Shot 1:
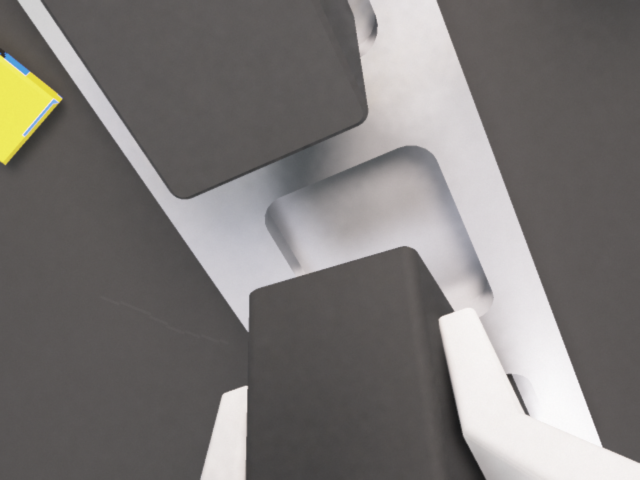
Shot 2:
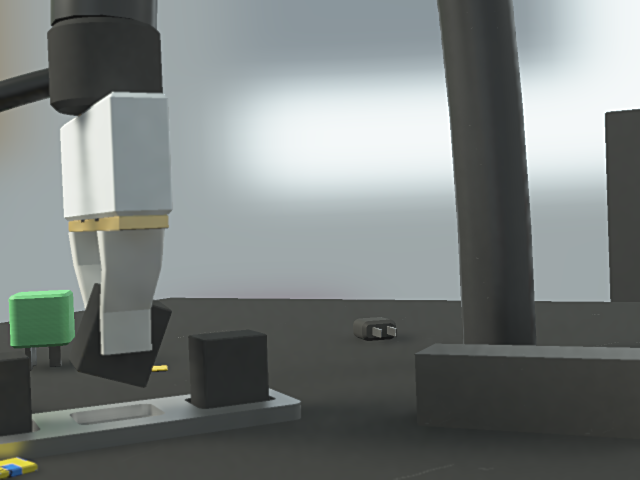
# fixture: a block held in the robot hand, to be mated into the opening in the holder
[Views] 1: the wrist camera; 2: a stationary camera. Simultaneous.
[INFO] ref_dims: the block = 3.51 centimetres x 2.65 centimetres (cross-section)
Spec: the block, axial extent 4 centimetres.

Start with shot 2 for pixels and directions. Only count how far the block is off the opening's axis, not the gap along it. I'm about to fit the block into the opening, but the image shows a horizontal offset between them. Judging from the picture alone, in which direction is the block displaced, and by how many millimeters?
Left, 4.1 mm.
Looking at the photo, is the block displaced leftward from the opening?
Yes
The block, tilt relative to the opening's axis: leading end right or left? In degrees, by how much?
Left, 21°
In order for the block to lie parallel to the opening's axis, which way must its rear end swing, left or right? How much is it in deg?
Left, 21°
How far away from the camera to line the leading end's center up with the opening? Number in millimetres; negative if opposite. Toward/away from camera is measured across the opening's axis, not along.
3.2
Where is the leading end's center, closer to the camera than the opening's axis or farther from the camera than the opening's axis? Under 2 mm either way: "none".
Closer
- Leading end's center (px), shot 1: (369, 318)
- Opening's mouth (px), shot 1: (383, 261)
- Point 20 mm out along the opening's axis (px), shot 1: (392, 330)
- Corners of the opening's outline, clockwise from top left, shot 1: (254, 208), (426, 135), (500, 310), (348, 363)
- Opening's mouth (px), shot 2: (116, 413)
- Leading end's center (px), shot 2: (106, 373)
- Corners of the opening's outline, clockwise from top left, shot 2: (67, 413), (149, 402), (167, 414), (80, 425)
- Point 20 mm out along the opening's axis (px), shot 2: (115, 373)
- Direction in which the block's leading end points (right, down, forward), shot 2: [-0.32, 0.95, -0.03]
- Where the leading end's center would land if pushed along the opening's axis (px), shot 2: (108, 415)
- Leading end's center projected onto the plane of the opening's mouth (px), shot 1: (362, 247)
